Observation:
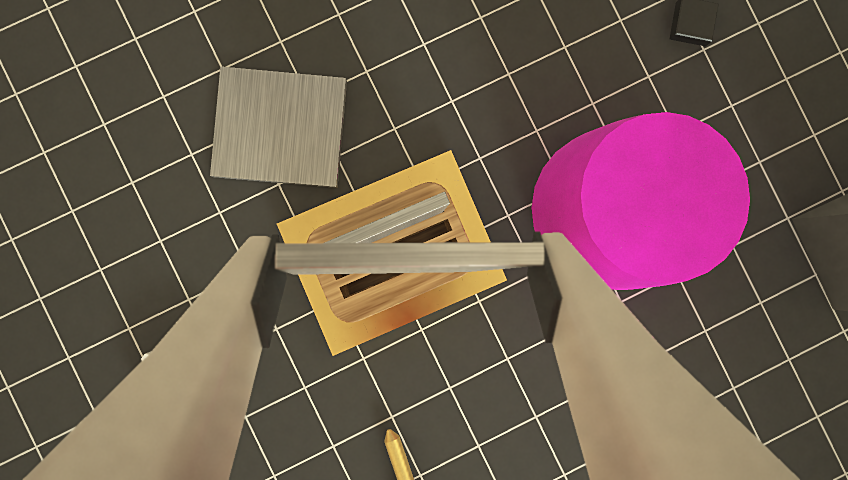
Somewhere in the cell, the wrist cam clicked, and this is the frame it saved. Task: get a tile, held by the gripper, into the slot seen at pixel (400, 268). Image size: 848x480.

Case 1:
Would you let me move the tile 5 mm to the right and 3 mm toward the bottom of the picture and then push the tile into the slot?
Not yet. Swing the tile's back end 9 deg to the left and 3 deg toward the bottom of the picture, pivoting on its leading end. Twist it 22 deg anticlockwise, as seen from its back end. Then make that move, and guide it straight in.

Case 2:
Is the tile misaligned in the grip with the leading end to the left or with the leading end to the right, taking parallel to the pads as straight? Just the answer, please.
left

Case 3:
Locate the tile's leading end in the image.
(383, 265)

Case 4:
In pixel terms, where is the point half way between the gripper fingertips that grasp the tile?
(407, 254)

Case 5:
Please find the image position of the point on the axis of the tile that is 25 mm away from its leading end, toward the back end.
(391, 262)

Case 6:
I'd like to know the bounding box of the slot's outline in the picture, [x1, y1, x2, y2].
[339, 237, 460, 299]

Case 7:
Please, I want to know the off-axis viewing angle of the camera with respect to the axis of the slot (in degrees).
2

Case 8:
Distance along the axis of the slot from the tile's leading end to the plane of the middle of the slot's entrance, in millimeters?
Hard to tell when looking along the axis: probably 69 to 98 mm. A side view would settle it.

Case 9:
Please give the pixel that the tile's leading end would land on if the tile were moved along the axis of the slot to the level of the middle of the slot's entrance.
(390, 262)

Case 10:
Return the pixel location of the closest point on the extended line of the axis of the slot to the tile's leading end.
(397, 273)
